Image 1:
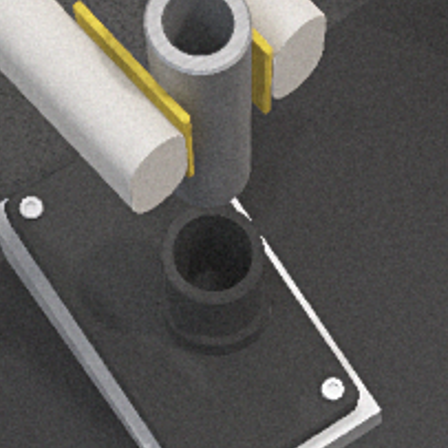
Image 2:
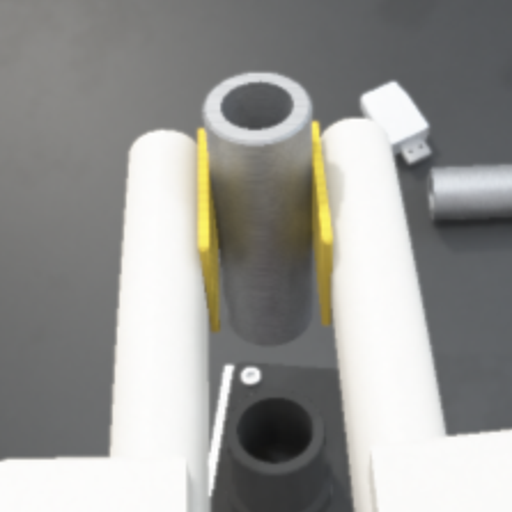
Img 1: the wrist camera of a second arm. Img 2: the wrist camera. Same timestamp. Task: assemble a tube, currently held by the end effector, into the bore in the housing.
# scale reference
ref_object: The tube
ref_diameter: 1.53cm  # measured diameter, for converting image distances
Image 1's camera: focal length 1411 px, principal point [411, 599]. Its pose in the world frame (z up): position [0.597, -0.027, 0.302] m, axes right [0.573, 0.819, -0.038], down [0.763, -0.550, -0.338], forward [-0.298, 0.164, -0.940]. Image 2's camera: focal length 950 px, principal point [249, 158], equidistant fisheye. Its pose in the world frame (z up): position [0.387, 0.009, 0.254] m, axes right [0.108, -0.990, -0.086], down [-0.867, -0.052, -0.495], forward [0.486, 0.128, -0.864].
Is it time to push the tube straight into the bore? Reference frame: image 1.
Yes. It's lined up and straight, so push it straight in.
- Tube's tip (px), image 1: [206, 165]
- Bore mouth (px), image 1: [212, 253]
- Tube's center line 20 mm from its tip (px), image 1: [203, 113]
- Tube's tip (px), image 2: [269, 310]
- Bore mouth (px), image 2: [275, 429]
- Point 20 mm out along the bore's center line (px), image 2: [272, 381]
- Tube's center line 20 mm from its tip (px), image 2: [265, 237]
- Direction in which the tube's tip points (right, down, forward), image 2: [0.05, 0.71, 0.70]
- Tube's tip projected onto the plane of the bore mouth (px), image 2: [277, 429]
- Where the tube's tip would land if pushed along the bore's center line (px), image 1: [211, 254]
